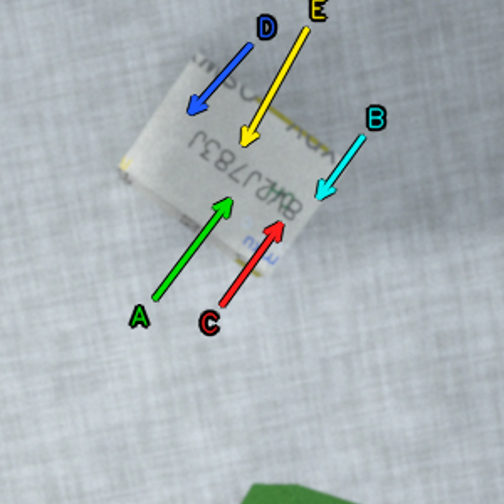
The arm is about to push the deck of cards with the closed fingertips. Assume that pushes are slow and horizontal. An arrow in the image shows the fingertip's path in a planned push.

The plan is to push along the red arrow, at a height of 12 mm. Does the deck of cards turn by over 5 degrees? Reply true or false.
true
